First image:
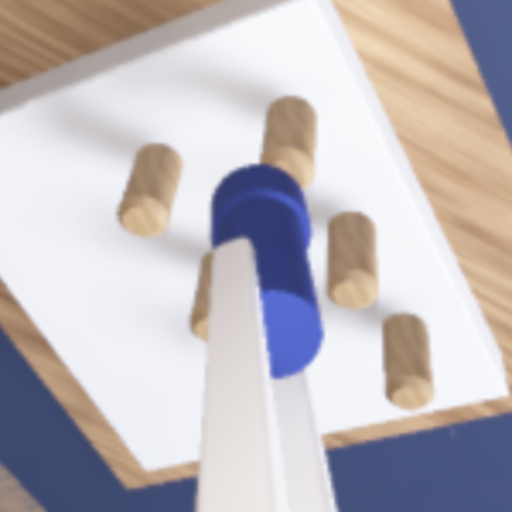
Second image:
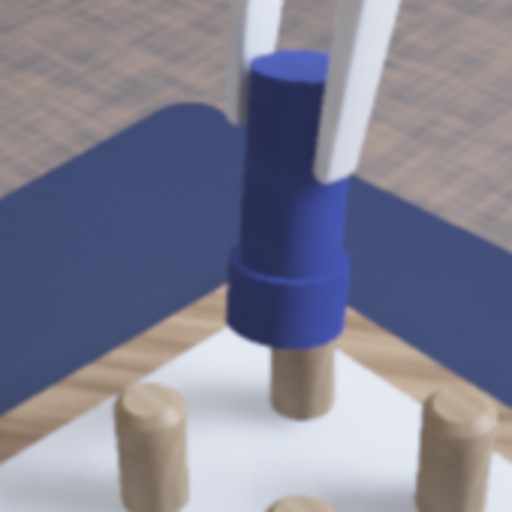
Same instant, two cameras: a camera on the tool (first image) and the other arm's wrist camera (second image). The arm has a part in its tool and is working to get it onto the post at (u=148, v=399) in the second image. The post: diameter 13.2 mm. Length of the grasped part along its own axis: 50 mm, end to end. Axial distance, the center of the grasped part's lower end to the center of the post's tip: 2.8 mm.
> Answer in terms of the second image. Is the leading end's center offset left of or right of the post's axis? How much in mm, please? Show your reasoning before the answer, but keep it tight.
Leading end at (284, 323), post at (148, 399)
Gap along the axis ≈ 2.8 mm
Pushed straight on, it lands at (284, 334)
Its miss has a component of 138.1 px right
Scale that way ≈ 5.44 px/mm
Offset = 138.1 / 5.44 = 25.4 mm
Final answer: Right, 25.4 mm
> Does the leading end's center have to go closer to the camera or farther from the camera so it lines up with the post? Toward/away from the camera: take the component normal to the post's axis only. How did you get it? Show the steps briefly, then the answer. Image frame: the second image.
The second image: leading end at (284, 323), post at (148, 399)
The first image: leading end at (258, 206), post at (141, 222)
Let g be the gap along the axis, d the offset away from the second image's camera, and s the offset to the right in the second image
s ≈ 25.4 mm
In the second image it looks 12.3 mm out along the axis: 0.74 g + 0.67 d - 0.04 s = 12.3
In the first image it looks -11.2 mm out along the axis: 0.66 g - 0.75 d - 0.02 s = -11.2
Solving: g = 2.8 mm, d = 16.7 mm
Final answer: Closer
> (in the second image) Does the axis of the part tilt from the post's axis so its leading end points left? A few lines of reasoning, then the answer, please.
Leading end at (284, 323)
30 mm back along its center line: (295, 172)
If it were straight, that would be at (284, 191)
The difference has a component of 13.7 px right
At about 5.68 px/mm, that's 13.7 / 5.68 = 2.4 mm
Its rear end leans asin(2.4 / 30) = 5° that way, so its leading end points left
Final answer: Yes
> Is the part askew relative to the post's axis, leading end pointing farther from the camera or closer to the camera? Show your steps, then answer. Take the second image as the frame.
Leading end at (284, 323)
30 mm back along its center line: (295, 172)
If it were straight, that would be at (284, 191)
The difference has a component of 22.0 px farther from the camera
At about 3.23 px/mm, that's 22.0 / 3.23 = 6.8 mm
Its rear end leans asin(6.8 / 30) = 13° that way, so its leading end points closer to the camera
Final answer: Closer
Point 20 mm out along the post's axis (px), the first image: (123, 279)
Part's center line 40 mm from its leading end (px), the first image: (268, 304)
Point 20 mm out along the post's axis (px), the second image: (142, 313)
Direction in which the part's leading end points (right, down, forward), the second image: [-0.02, 0.91, 0.42]
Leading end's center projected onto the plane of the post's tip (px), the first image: (259, 199)
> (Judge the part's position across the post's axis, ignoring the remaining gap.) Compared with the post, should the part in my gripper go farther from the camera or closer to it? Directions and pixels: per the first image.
It should go farther from the camera.
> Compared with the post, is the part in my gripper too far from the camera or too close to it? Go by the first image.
It's too close to the camera.
